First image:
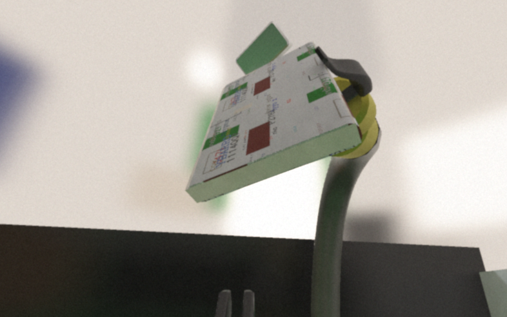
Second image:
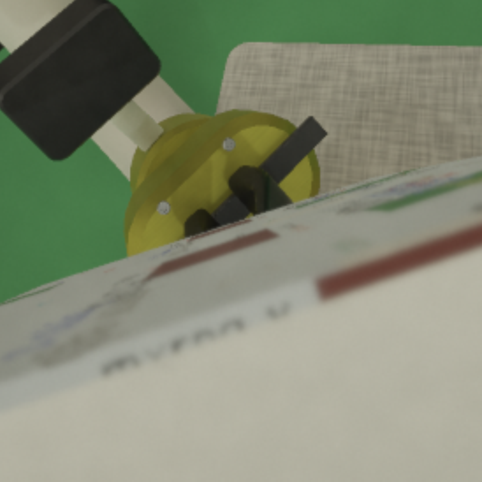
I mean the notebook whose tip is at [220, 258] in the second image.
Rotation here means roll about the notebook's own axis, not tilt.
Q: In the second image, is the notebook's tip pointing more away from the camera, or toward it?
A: Away
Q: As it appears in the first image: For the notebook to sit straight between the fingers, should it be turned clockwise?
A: No
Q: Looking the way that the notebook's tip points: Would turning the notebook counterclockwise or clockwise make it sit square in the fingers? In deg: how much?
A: Clockwise, 17 degrees
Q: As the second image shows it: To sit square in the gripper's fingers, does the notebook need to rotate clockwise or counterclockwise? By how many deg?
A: Clockwise, 17 degrees
